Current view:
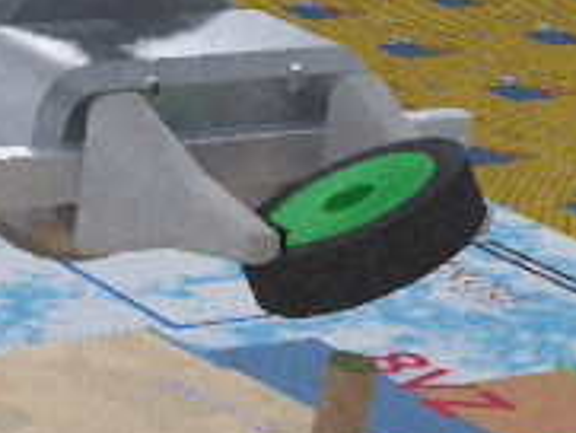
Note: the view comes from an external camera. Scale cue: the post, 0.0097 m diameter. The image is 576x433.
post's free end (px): (353, 362)
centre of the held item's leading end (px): (372, 257)
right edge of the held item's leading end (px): (488, 217)
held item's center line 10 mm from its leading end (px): (351, 208)
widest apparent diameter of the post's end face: 53 px
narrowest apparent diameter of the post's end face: 21 px
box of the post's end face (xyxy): [327, 350, 379, 373]
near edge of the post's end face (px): (351, 372)
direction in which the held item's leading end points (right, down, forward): [0.41, 0.82, 0.41]
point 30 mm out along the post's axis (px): (386, 209)
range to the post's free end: 55.6 cm

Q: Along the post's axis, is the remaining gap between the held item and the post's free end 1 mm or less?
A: no
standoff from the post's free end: 19.7 mm
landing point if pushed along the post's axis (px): (350, 356)

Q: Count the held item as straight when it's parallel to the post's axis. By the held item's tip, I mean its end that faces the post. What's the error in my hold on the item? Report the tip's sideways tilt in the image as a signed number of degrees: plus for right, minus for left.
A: 32.6°

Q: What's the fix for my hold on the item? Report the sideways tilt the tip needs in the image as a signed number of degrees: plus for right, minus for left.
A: -32.6°

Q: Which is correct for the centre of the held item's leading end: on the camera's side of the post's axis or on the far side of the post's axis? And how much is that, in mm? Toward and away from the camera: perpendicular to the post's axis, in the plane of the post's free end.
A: far side, 2.6 mm
